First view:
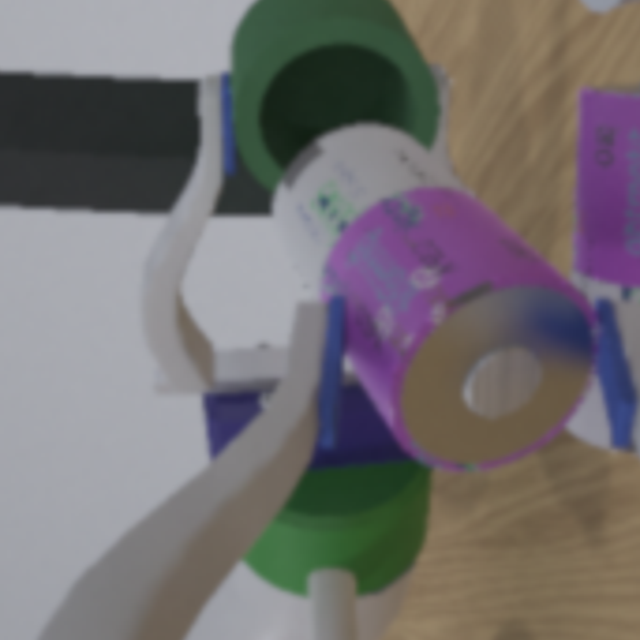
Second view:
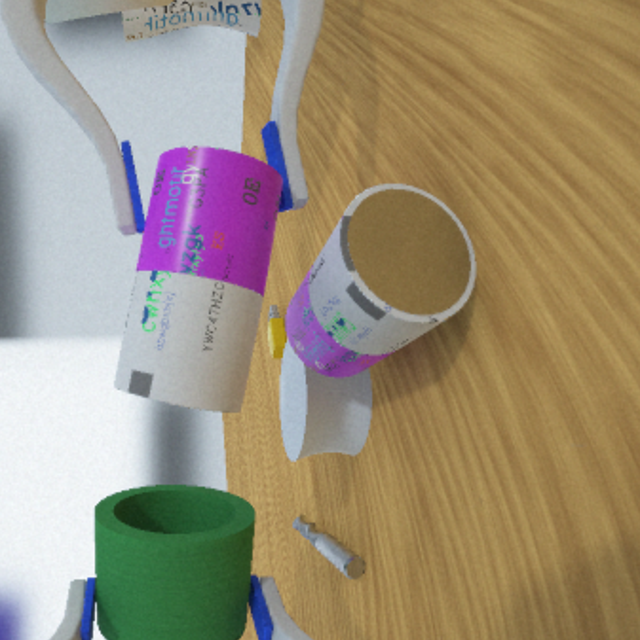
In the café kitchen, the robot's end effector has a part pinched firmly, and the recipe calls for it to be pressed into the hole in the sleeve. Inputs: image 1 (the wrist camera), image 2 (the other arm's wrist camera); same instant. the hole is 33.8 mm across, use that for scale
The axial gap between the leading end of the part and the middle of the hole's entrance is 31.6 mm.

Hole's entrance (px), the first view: [338, 118]
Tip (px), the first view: [357, 207]
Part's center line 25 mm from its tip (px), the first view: [406, 266]
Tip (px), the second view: [176, 399]
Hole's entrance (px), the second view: [174, 509]
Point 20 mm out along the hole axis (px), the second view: [175, 439]
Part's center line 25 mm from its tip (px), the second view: [196, 302]
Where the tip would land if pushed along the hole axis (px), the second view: [175, 515]
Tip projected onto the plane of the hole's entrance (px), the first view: [337, 137]
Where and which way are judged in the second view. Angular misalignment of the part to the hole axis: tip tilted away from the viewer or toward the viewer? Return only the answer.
Toward
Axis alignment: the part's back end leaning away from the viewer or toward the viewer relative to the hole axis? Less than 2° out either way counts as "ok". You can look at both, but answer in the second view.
Away
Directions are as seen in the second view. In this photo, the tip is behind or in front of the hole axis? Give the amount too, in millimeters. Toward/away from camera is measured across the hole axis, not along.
4.5 mm in front
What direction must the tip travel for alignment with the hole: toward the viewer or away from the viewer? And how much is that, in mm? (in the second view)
4.5 mm away
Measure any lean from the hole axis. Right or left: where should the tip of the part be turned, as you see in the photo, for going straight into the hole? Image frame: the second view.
right
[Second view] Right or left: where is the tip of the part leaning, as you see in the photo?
left
